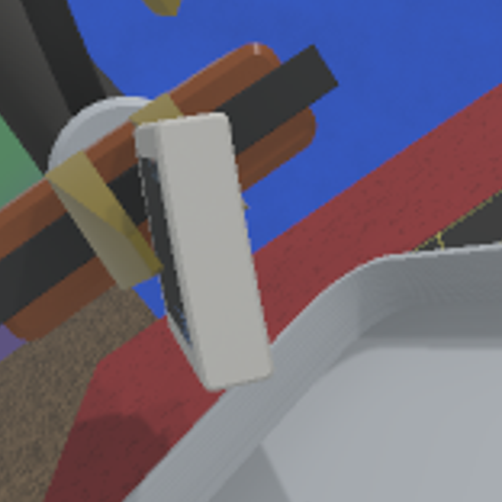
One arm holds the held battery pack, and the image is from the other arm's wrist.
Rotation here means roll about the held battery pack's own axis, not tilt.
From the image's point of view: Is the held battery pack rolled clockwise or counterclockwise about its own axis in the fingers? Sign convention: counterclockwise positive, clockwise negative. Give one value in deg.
-25

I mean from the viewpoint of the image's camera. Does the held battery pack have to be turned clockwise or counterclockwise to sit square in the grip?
counterclockwise

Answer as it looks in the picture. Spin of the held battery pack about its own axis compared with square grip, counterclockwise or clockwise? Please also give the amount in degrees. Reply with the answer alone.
25 degrees clockwise

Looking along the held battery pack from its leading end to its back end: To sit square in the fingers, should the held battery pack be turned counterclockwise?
yes
